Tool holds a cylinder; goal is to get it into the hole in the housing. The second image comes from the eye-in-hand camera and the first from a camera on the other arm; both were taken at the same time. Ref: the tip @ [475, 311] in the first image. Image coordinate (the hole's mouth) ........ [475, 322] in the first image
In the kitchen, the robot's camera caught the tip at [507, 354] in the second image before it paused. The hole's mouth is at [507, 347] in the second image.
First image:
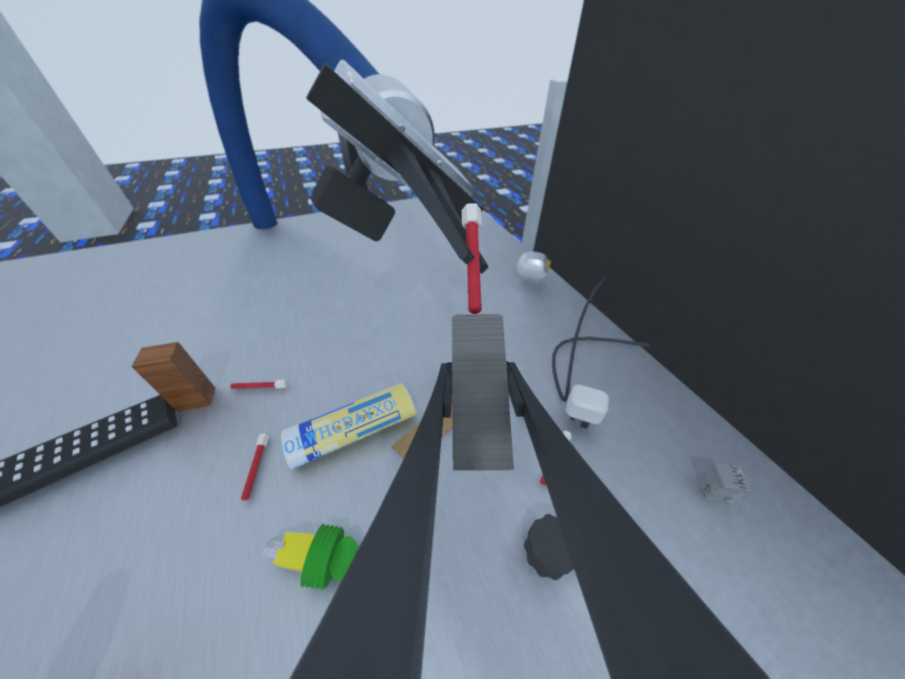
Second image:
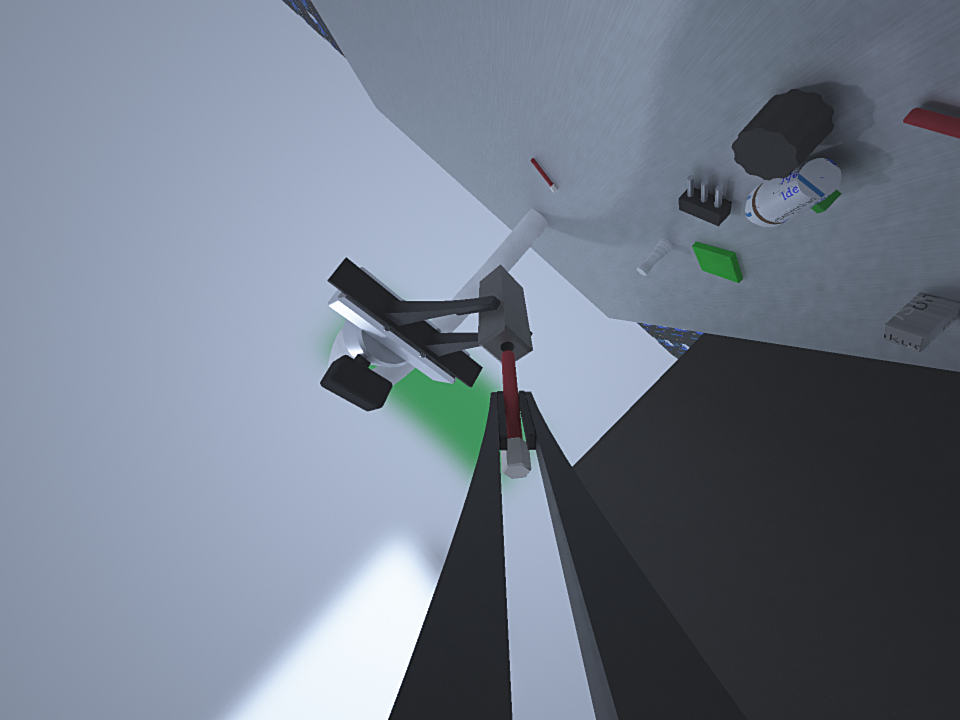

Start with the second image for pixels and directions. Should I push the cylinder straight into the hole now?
Yes. It's lined up and straight, so guide it straight in.
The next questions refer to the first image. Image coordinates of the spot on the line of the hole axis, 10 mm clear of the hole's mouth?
[474, 301]
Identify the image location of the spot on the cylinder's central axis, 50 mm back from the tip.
[471, 218]
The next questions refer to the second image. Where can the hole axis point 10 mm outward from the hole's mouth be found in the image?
[508, 362]
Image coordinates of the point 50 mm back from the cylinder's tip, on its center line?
[515, 455]
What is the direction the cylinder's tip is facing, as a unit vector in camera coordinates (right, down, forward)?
[0.01, -0.65, 0.76]
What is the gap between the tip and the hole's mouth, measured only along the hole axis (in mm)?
5 mm
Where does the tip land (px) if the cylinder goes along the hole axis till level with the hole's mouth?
[507, 347]
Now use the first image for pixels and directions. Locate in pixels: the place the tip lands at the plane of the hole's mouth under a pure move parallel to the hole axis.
[475, 322]
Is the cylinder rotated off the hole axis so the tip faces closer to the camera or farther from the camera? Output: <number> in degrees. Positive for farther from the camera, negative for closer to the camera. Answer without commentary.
0
